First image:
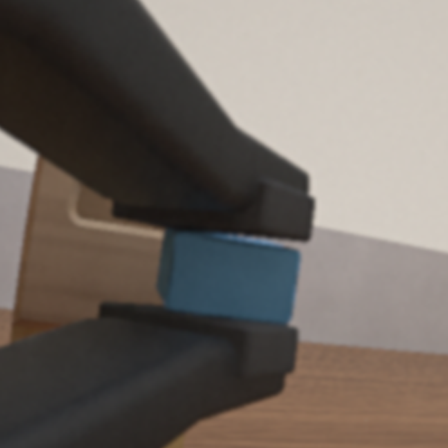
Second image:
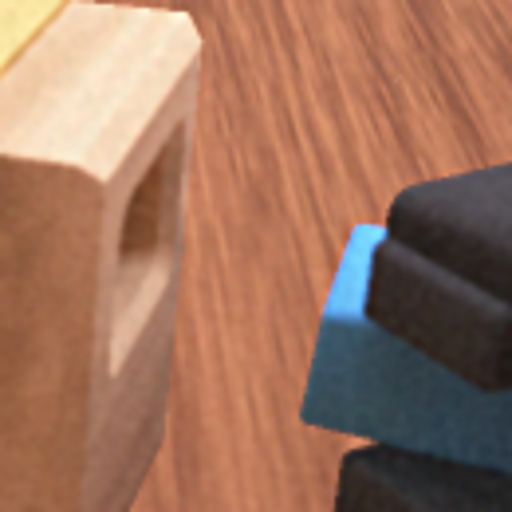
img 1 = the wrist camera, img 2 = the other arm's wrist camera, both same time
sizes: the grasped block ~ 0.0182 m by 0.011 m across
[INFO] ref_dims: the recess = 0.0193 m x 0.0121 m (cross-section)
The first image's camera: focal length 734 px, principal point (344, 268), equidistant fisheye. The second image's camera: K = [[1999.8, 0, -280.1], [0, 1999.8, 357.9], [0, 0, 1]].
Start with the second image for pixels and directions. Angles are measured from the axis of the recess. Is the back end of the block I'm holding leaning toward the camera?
No.

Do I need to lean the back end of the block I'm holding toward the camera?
Yes.

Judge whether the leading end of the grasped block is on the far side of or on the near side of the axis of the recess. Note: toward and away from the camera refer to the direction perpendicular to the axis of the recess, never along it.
Far side

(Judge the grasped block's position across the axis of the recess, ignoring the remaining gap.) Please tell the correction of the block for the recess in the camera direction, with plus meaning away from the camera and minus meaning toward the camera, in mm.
-18.2 mm

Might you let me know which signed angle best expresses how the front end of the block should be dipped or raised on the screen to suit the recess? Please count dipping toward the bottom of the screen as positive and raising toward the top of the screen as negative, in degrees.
+3.9°

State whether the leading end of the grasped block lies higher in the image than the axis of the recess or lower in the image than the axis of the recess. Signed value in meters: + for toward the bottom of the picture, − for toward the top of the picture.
+0.0038

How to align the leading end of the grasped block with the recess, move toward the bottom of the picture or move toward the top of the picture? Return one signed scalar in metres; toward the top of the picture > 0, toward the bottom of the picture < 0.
+0.0038

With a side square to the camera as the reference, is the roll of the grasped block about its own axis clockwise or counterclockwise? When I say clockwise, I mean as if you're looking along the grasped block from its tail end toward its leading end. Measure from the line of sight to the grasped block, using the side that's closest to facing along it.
Counterclockwise
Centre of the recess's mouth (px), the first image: (131, 192)
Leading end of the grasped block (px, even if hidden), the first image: (213, 267)
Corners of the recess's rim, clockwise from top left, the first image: (85, 150), (189, 167), (179, 234), (73, 217)
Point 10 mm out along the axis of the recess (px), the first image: (134, 186)
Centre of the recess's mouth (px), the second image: (149, 243)
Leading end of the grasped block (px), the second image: (327, 319)
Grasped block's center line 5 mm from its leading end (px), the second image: (389, 333)
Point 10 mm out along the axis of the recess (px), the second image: (282, 263)
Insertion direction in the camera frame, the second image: [-0.91, -0.17, 0.37]
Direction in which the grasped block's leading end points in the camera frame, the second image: [-0.91, -0.24, 0.33]
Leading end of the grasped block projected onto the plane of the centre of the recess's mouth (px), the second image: (179, 295)
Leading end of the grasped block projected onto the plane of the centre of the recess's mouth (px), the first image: (203, 266)
